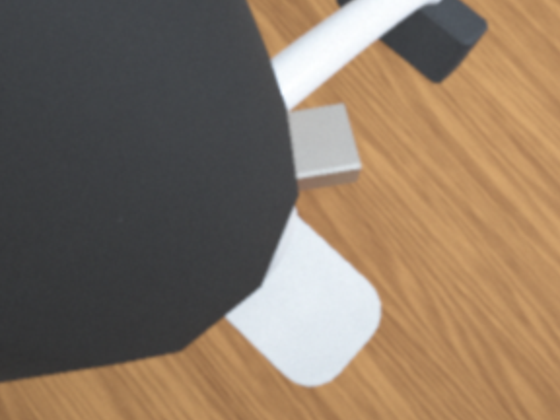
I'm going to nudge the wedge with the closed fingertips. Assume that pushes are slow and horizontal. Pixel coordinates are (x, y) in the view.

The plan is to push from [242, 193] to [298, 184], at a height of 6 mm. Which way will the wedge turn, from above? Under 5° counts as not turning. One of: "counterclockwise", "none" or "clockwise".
counterclockwise
